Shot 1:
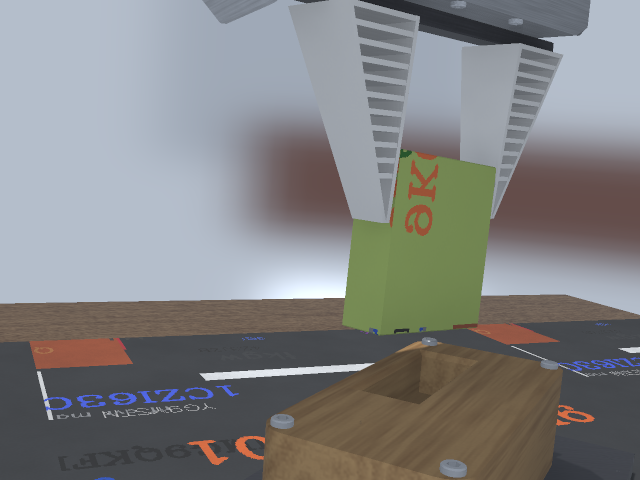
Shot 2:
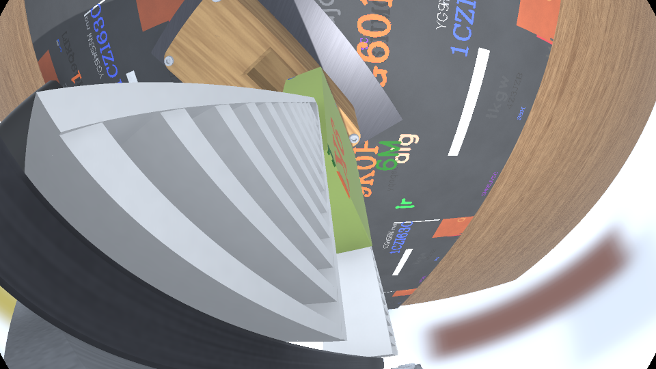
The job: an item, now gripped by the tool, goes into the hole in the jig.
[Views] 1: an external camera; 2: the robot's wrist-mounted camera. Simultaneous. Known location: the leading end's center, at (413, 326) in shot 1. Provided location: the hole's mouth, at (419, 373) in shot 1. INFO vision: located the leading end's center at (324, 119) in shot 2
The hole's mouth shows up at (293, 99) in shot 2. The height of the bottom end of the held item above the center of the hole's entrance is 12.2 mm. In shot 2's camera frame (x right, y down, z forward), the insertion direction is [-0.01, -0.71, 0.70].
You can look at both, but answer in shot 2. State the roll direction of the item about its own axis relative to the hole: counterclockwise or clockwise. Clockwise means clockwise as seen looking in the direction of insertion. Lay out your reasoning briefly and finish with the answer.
Across its leading end, its midline runs from (309, 124) to (339, 114)
Matched to the hole, that would run from (311, 127) to (336, 110)
So it's rolled about 18° clockwise
Answer: clockwise
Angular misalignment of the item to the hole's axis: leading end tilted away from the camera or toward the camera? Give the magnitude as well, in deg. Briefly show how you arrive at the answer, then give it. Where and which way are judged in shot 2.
If it were straight, the item would be seen about 29° from end-on
It's seen about 32° from end-on
Its back end leans 32 - 29 = 3° away from the camera, so its leading end points toward the camera
Answer: toward, 3°
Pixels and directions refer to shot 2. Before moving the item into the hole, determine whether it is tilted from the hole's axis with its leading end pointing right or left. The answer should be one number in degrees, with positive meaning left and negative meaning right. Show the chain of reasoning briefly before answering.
Leading end at (324, 119)
50 mm back along its center line: (329, 190)
If it were straight, that would be at (324, 186)
The difference has a component of 6.4 px right
At about 2.67 px/mm, that's 6.4 / 2.67 = 2.4 mm
Its back end leans asin(2.4 / 50) = 3° that way, so its leading end points left
Answer: 3
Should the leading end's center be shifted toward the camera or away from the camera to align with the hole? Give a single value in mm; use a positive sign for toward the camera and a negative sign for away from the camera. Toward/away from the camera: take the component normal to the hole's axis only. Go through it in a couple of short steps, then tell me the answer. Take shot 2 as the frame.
Shot 2: leading end at (324, 119), hole at (293, 99)
Shot 1: leading end at (413, 326), hole at (419, 373)
Let g be the gap along the axis, d the offset away from shot 2's camera, and s the offset to the right in shot 2
s ≈ 18.0 mm
In shot 2 it looks 5.8 mm out along the axis: 0.42 g + 0.89 d - 0.14 s = 5.8
In shot 1 it looks 16.6 mm out along the axis: 0.96 g + 0.11 d + 0.25 s = 16.6
Solving: g = 12.2 mm, d = 3.6 mm
Answer: 3.6
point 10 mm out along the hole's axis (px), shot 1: (422, 345)
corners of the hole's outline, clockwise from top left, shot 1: (357, 387), (422, 351), (471, 361), (415, 401)
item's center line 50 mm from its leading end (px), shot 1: (428, 192)
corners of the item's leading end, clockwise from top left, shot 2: (287, 80), (320, 67), (353, 151), (327, 159)
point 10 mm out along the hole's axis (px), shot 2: (291, 107)
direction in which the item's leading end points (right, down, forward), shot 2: [-0.05, -0.74, 0.67]
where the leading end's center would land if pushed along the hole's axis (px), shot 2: (324, 109)
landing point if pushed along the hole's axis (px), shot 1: (410, 358)
